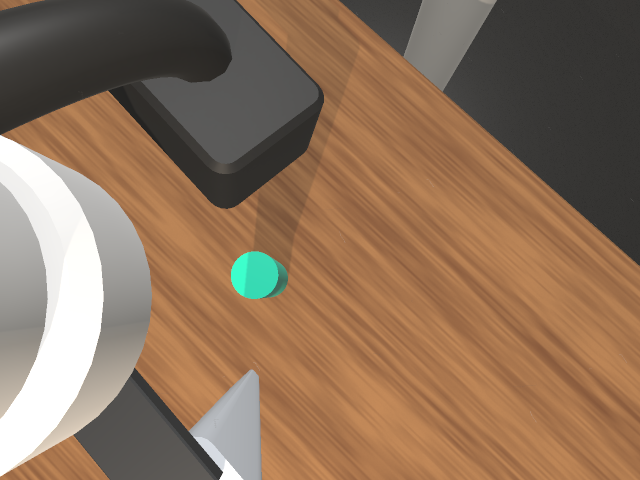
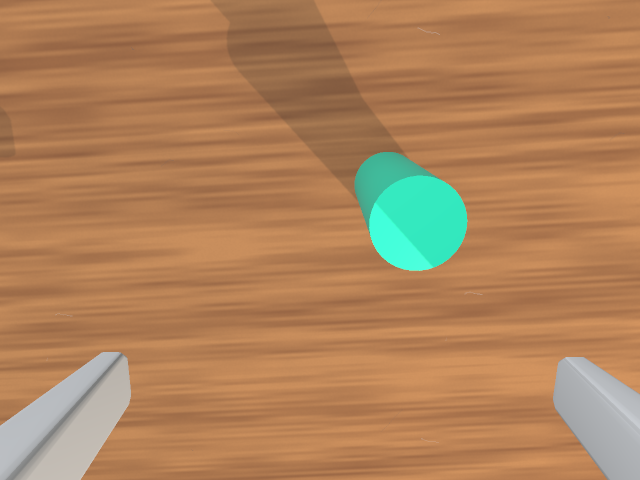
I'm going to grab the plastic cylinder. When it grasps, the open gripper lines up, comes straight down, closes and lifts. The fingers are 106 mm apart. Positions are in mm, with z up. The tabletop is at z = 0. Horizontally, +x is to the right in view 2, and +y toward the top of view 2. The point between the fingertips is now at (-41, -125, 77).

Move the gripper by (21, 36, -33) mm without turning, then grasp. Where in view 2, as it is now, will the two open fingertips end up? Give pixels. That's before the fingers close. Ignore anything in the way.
(230, 208) and (590, 211)

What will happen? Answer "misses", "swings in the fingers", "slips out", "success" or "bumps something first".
success
